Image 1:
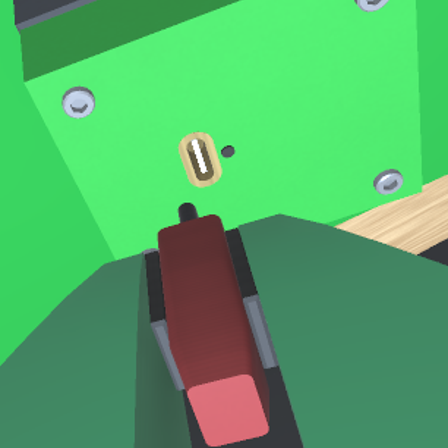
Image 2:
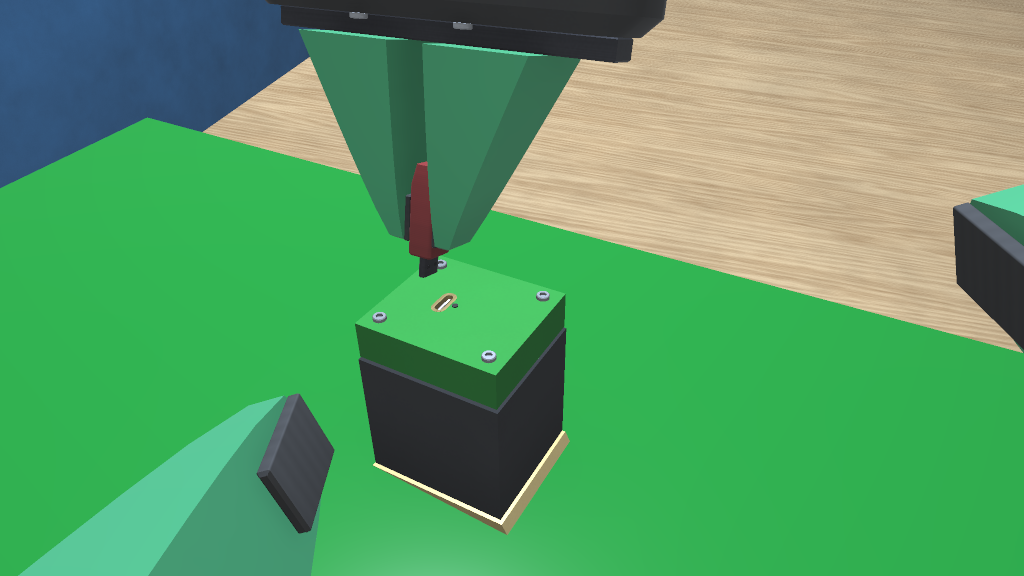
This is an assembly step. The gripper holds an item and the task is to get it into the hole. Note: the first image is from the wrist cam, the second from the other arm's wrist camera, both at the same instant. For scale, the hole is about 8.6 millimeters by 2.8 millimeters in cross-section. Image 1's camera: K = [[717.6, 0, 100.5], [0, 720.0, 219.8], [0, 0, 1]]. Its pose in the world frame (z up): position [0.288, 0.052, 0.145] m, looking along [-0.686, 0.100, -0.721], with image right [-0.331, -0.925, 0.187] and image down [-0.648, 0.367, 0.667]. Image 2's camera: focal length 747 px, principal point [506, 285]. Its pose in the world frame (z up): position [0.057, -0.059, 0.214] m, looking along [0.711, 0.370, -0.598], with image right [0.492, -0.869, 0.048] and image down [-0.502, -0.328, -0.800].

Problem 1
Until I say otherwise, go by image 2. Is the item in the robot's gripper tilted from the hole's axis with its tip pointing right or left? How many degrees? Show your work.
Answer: Tip at [428, 274]
10 mm back along its center line: [429, 243]
If it were straight, that would be at [425, 247]
The difference has a component of 4.0 px right
At about 3.26 px/mm, that's 4.0 / 3.26 = 1.2 mm
Its back end leans asin(1.2 / 10) = 7° that way, so its tip points left
Final answer: Left, 7°

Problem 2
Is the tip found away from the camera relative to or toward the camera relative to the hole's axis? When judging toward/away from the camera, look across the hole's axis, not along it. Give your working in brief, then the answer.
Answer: Image 2: tip at [428, 274], hole at [444, 302]
Image 1: tip at [192, 226], hole at [200, 160]
Let g be the gap along the axis, d the offset away from image 2's camera, and s the offset to the right in image 2
s ≈ -4.2 mm
In image 2 it looks 9.2 mm out along the axis: 0.81 g + 0.58 d + 0.01 s = 9.2
In image 1 it looks 8.4 mm out along the axis: 0.67 g - 0.6 d - 0.44 s = 8.4
Solving: g = 10.7 mm, d = 1.0 mm
Final answer: Away

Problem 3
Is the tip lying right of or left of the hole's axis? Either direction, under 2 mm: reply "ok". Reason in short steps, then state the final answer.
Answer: Tip at [428, 274], hole at [444, 302]
Gap along the axis ≈ 10.6 mm
Pushed straight in, it lands at [430, 301]
Its miss has a component of 13.2 px left
Scale that way ≈ 3.12 px/mm
Offset = 13.2 / 3.12 = 4.2 mm
Final answer: Left

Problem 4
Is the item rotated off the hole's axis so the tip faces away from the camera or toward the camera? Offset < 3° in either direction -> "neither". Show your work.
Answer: Tip at [428, 274]
10 mm back along its center line: [429, 243]
If it were straight, that would be at [425, 247]
The difference has a component of 3.9 px away from the camera
At about 1.69 px/mm, that's 3.9 / 1.69 = 2.3 mm
Its back end leans asin(2.3 / 10) = 13° that way, so its tip points toward the camera
Final answer: Toward

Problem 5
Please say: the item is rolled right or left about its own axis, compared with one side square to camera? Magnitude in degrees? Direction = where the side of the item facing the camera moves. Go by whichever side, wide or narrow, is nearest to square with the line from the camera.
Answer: Left, 35°
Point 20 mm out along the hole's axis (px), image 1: [234, 258]
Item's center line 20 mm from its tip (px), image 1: [209, 315]
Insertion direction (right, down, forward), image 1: [-0.12, -0.69, 0.71]
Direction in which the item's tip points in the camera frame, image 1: [0.01, -0.51, 0.86]
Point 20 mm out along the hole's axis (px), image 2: [439, 249]
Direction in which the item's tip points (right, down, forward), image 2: [-0.08, 0.93, 0.35]
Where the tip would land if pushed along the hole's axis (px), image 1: [177, 177]
